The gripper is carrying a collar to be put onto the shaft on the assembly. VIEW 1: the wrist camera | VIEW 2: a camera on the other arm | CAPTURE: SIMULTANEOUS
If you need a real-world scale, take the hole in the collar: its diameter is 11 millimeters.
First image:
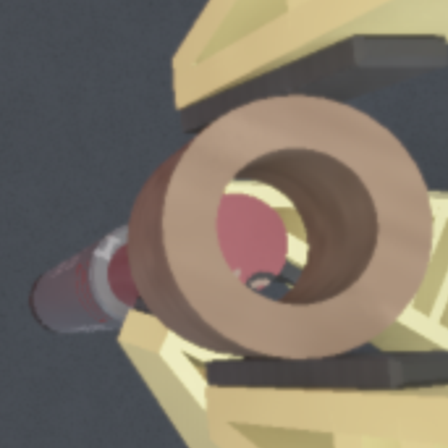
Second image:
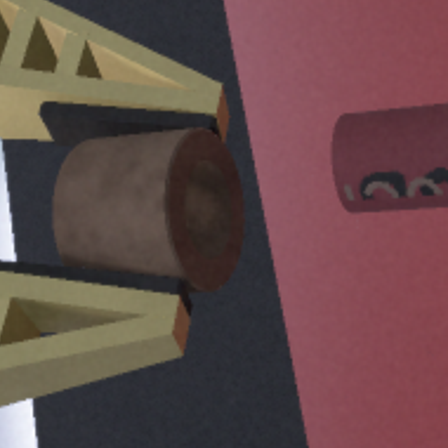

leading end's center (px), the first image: (239, 244)
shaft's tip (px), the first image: (236, 243)
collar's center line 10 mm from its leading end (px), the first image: (277, 232)
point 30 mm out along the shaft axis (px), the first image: (352, 204)
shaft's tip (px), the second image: (349, 163)
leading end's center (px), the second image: (209, 209)
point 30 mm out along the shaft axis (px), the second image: (100, 184)
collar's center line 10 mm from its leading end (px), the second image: (132, 214)
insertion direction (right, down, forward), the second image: [0.92, -0.08, -0.38]
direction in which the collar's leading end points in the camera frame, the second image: [0.92, -0.08, -0.38]
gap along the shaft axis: 18 mm
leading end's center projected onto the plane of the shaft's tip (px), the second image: (363, 198)
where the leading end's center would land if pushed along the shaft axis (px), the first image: (187, 261)
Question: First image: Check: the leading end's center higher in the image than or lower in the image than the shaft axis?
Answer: lower
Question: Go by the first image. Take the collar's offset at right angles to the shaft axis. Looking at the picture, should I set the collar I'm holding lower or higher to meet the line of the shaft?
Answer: higher
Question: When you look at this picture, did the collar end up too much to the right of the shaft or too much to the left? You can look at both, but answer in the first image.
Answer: left
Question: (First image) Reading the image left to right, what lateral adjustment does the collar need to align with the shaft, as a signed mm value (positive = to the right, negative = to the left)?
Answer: +5 mm
